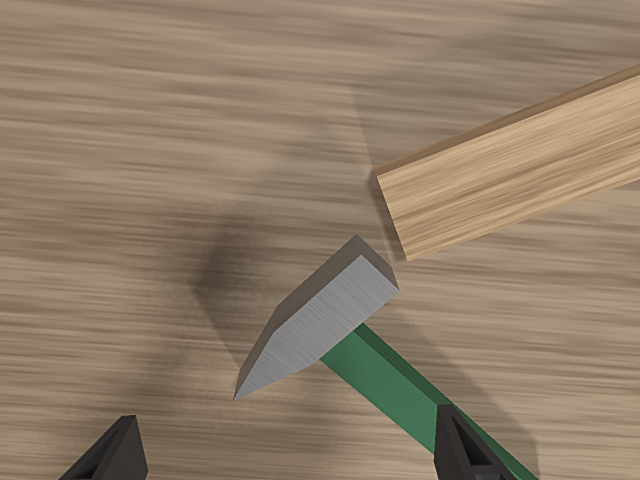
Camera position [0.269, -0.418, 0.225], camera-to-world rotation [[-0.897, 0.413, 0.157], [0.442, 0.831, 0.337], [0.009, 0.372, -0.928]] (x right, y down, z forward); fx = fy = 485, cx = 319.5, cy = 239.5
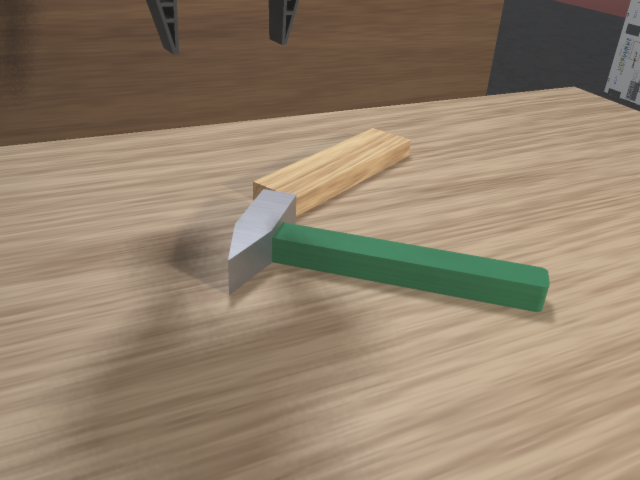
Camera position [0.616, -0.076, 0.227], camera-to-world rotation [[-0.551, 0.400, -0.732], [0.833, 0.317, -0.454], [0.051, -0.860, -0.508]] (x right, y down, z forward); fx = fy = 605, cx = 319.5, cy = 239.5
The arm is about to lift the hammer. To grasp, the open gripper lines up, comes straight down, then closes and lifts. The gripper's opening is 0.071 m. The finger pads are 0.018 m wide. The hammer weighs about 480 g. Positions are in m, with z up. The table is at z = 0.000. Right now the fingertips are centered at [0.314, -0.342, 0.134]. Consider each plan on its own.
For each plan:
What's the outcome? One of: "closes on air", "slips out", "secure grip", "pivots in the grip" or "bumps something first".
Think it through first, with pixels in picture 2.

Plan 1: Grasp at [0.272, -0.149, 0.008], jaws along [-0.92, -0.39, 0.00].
Open fingertips: [504, 315] and [496, 255]
Their height above the table: 0.008 m
Way in: clear.
The fingers overlap it by 0.012 m from their tips.
Width at the pads: 0.024 m
Once gripped, the pads press on it head-on.
Weight: about 480 g
Center of mass: [275, 235], 0.155 m horizontally from the middle of where it's gripped
That's more twist than the pads can resist.
Answer: pivots in the grip

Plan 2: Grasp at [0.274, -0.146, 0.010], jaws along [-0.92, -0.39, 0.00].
Open fingertips: [508, 315] and [500, 254]
Their height above the table: 0.010 m
Way in: clear.
The fingers overlap it by 0.009 m from their tips.
Width at the pads: 0.024 m
Once gripped, the pads press on it about 5° from head-on.
Weight: about 480 g
Center of mass: [275, 235], 0.157 m horizontally from the middle of where it's gripped
That's more twist than the pads can resist.
Answer: pivots in the grip
